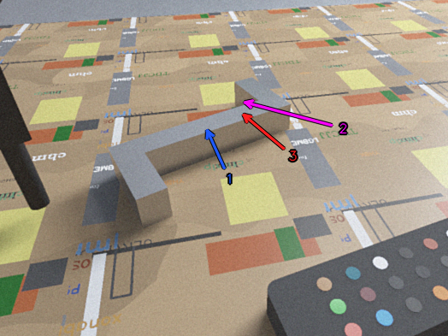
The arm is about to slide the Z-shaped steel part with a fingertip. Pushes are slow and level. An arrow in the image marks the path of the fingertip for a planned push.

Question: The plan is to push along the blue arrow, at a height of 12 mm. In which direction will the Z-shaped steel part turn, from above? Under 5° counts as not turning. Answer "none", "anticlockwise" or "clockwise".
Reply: none
